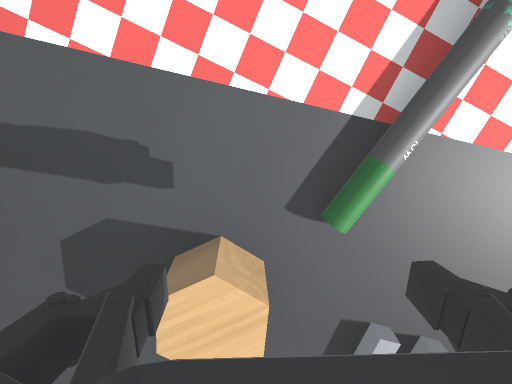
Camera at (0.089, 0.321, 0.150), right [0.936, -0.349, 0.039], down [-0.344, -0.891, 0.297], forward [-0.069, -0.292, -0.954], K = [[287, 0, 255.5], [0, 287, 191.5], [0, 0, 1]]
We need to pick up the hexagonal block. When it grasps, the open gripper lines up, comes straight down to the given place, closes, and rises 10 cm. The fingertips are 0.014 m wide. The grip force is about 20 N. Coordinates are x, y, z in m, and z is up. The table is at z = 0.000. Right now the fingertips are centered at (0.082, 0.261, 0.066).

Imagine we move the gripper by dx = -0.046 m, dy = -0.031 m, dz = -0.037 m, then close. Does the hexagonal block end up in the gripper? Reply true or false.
true

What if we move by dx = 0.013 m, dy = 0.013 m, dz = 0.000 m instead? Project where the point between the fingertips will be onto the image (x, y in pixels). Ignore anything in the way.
(315, 234)

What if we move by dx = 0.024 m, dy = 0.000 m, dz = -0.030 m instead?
(329, 221)

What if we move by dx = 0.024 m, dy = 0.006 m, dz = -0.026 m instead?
(331, 214)

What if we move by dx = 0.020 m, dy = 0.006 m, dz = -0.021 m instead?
(323, 221)

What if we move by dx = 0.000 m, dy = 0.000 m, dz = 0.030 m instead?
(308, 352)

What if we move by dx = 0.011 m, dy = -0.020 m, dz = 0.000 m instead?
(334, 315)
